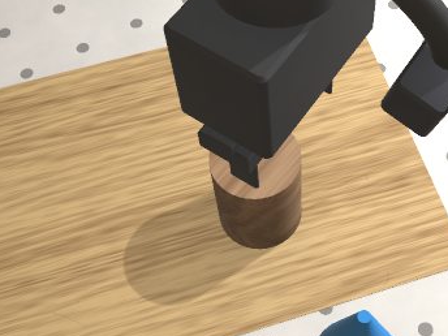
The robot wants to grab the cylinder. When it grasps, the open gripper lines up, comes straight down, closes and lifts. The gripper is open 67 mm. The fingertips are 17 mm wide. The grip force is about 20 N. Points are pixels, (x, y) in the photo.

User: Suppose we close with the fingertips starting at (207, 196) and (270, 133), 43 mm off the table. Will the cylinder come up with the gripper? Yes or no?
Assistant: Yes
